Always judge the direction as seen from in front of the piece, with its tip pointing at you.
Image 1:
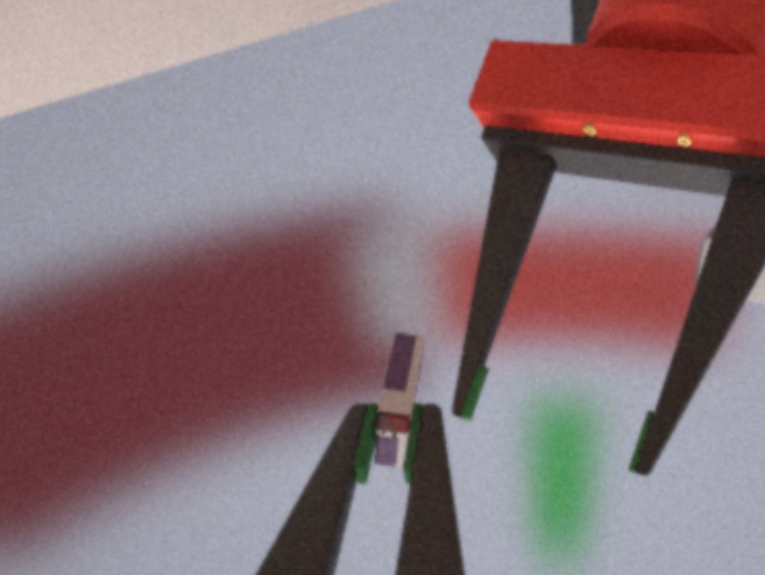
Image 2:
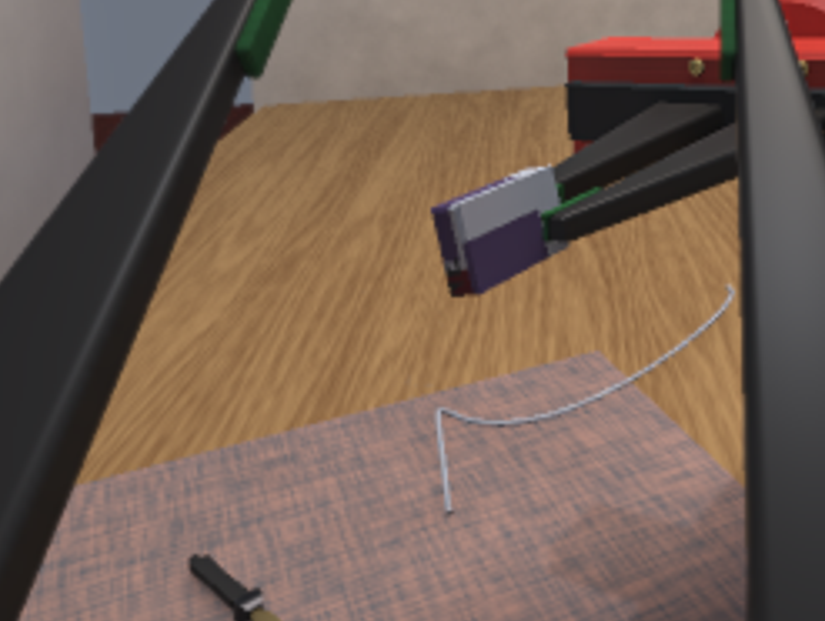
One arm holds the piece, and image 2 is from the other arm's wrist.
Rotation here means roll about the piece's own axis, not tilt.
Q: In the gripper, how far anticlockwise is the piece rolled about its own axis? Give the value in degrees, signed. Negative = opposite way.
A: 11
